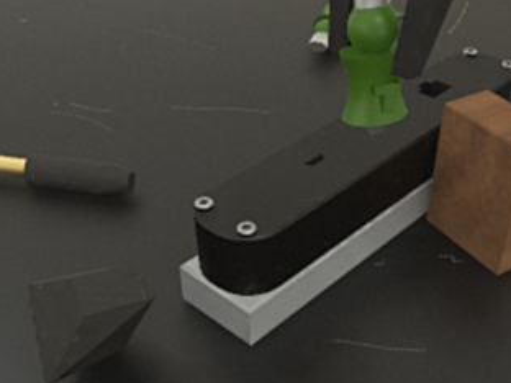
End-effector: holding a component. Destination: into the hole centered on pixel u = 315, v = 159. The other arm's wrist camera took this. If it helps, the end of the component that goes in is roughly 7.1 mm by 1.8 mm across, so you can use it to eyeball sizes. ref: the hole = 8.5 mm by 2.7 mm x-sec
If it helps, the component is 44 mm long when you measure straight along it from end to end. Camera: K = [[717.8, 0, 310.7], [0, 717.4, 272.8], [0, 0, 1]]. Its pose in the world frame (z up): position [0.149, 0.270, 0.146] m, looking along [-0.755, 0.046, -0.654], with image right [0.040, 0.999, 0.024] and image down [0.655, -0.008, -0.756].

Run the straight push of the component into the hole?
Not yet. Tilt the component's back end 6 deg right and 6 deg toward the camera, pivoting on its leading end. Roll it 24 deg counterclockwise, as seen from its back end. Shift the component 15.8 mm left and 12.7 mm away from the camera. Then push it straight in.
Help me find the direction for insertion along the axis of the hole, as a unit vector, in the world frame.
[0.00, 0.00, -1.00]
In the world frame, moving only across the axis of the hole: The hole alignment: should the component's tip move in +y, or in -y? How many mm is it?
-y, 14.4 mm
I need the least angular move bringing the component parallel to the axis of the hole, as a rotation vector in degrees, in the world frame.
[-5, 6, 0]
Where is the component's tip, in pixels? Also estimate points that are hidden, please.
(374, 132)
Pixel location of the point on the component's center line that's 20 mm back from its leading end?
(373, 57)
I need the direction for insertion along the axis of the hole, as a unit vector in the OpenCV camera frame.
[-0.02, 0.76, 0.65]
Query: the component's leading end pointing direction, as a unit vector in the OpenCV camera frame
[0.07, 0.82, 0.57]
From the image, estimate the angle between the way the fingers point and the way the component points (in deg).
15 deg
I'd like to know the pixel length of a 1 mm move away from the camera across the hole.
1.8
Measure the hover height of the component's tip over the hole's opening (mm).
17.2 mm
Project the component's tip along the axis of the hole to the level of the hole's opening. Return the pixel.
(369, 187)
